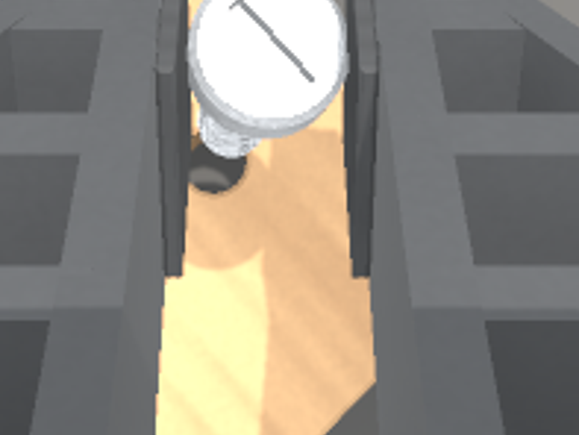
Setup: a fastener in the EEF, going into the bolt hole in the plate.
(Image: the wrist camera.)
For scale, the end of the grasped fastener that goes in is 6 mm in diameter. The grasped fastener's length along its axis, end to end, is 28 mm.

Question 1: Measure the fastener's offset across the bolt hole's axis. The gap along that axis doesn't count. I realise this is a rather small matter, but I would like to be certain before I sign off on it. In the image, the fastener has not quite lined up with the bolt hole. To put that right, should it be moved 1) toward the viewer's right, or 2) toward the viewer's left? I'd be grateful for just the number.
2

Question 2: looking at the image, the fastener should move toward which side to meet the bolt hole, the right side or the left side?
the left side

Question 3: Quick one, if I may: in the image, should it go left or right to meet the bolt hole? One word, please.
left

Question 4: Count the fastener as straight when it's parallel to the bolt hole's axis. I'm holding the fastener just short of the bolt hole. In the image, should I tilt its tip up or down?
Up

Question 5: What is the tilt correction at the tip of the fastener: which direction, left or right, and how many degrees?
Right, 7°
